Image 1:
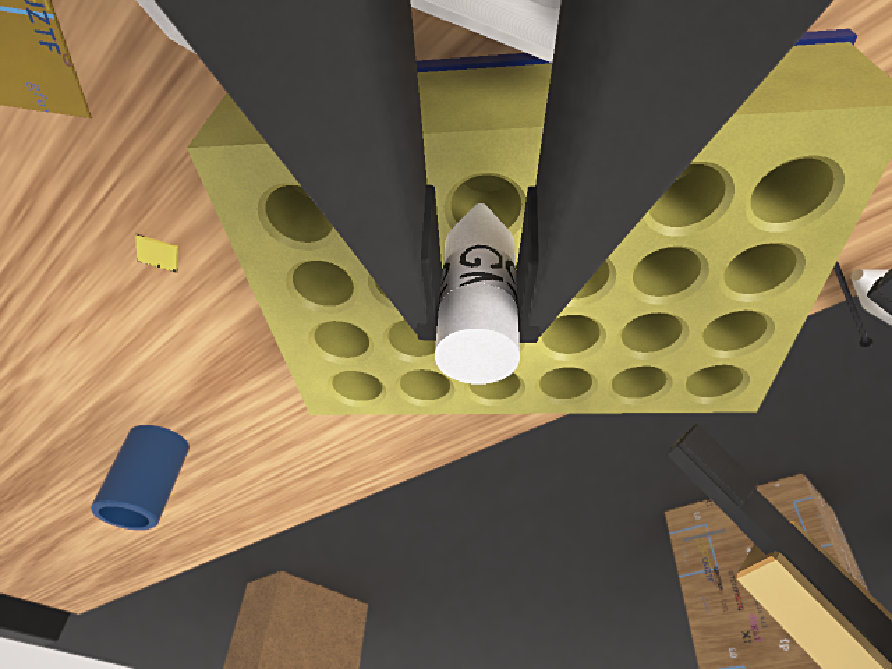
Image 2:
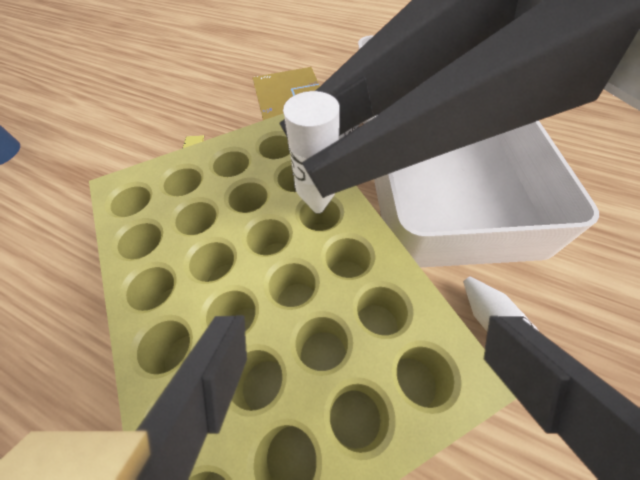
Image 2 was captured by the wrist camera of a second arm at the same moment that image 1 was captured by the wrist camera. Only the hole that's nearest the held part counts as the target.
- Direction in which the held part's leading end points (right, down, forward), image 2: [0.04, 0.53, 0.85]
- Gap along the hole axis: 0.2 mm
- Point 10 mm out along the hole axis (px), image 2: (318,199)
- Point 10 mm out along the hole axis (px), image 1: (485,229)
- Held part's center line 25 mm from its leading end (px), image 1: (479,261)
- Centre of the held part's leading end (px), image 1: (480,210)
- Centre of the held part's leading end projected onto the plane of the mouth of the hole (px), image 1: (480,210)
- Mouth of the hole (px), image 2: (319,211)
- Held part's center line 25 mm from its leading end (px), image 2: (316,176)

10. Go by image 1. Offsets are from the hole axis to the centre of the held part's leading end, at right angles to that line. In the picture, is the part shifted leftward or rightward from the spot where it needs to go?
It's shifted leftward.

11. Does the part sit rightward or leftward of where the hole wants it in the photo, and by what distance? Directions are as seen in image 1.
Leftward, 1.7 mm
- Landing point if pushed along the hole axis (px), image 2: (318,209)
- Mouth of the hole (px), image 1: (485,210)
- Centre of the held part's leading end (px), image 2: (318,209)

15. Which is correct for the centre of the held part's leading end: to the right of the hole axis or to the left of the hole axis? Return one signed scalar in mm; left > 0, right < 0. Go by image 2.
0.6
